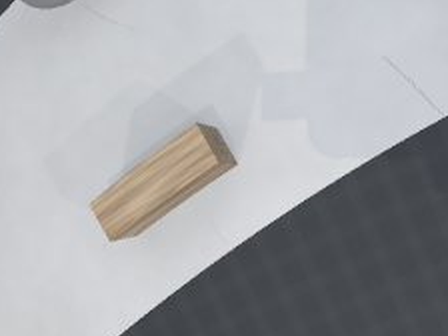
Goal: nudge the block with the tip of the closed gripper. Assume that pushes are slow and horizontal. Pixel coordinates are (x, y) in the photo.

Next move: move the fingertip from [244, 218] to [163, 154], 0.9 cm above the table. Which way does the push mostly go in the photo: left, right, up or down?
left

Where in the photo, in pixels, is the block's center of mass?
[162, 182]

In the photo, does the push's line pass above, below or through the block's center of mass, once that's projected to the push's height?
Above it

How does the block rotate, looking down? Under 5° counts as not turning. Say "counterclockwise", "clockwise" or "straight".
counterclockwise
